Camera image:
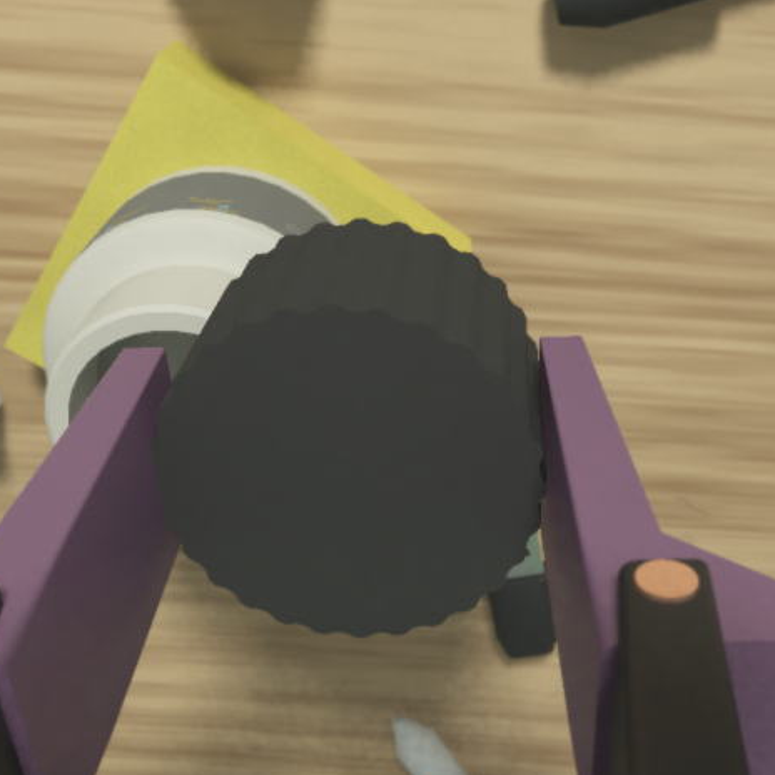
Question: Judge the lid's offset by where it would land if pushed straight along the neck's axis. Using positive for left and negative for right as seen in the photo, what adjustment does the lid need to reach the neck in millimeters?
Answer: +23.1 mm
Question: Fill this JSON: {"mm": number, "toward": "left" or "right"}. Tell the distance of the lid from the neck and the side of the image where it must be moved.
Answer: {"mm": 23.1, "toward": "left"}
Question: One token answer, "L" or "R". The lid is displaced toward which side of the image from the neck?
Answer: R
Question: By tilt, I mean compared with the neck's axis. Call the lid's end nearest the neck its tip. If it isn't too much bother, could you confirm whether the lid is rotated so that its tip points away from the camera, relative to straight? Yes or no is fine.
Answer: No
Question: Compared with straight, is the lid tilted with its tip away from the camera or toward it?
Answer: It's tilted with its tip toward the camera.
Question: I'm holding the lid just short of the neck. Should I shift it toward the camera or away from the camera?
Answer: I should shift it away from the camera.
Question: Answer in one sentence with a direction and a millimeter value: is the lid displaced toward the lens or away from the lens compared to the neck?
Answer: It is displaced 19.5 mm toward the lens.
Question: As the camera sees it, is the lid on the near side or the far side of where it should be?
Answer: the near side
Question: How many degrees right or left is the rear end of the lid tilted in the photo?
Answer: 3° left.
